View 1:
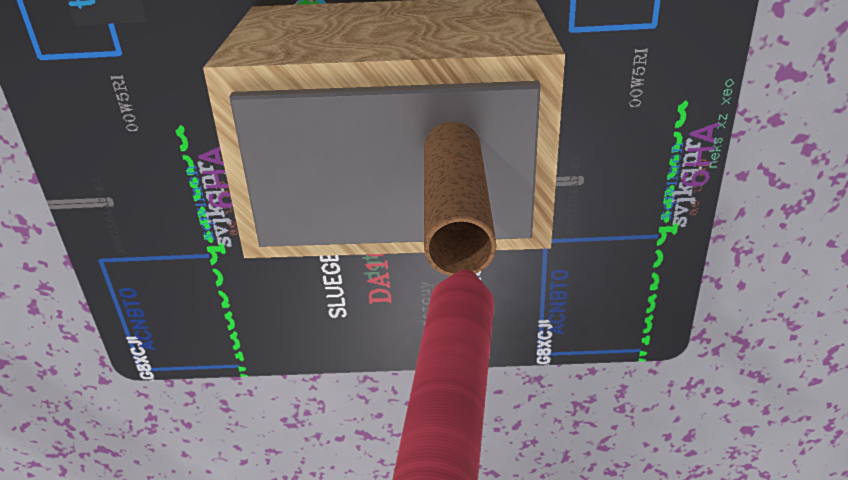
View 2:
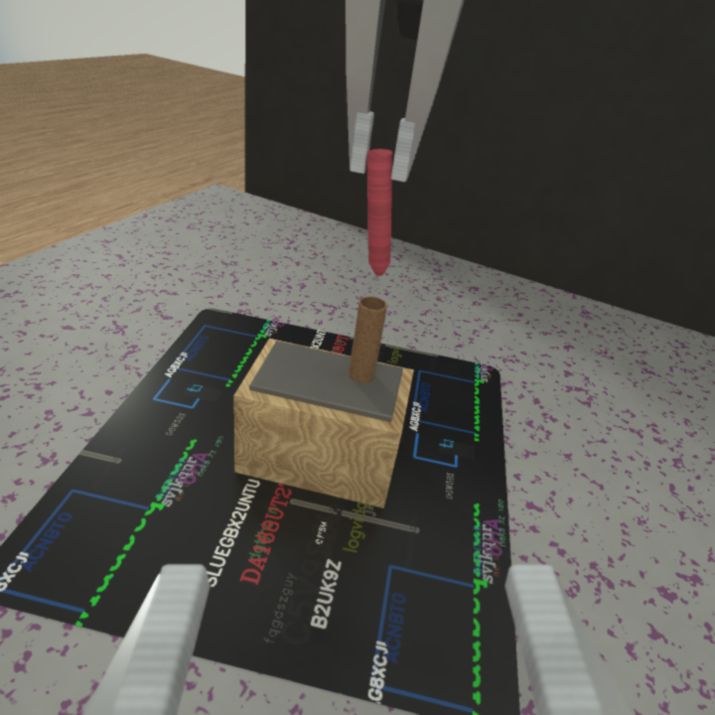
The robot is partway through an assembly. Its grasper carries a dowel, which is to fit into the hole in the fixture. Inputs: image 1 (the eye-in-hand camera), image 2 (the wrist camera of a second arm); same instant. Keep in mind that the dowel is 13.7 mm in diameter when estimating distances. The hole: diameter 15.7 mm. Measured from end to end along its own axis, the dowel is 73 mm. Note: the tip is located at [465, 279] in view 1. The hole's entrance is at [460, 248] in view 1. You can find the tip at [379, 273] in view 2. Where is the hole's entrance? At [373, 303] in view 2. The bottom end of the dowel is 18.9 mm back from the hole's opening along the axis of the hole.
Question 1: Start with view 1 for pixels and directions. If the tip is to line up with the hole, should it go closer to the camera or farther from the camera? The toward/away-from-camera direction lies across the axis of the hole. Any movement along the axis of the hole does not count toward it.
farther

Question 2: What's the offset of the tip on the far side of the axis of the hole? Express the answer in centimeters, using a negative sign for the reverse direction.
-0.42

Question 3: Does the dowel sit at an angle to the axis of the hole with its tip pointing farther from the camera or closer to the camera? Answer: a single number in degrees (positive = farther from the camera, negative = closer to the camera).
-1.0

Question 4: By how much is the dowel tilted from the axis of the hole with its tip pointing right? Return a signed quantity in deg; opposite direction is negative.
+8.2

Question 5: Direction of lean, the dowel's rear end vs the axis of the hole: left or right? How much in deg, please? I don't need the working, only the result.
8.2° left
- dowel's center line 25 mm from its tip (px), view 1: [453, 357]
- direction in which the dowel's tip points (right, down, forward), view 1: [0.14, -0.56, 0.81]
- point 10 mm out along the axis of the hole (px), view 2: [375, 289]
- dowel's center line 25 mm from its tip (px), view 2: [379, 235]
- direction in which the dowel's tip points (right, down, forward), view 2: [0.02, 0.81, 0.58]
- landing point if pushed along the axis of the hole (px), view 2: [375, 300]
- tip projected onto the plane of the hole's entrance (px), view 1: [461, 233]

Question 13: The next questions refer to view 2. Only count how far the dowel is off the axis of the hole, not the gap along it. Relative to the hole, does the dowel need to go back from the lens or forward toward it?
Forward toward the lens, 4.2 mm.

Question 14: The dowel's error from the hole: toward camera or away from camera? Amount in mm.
Away from camera, 4.2 mm.

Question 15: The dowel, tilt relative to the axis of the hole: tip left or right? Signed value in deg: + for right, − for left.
+8.3

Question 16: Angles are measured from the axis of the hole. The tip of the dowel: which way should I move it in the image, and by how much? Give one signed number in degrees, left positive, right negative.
8.3°
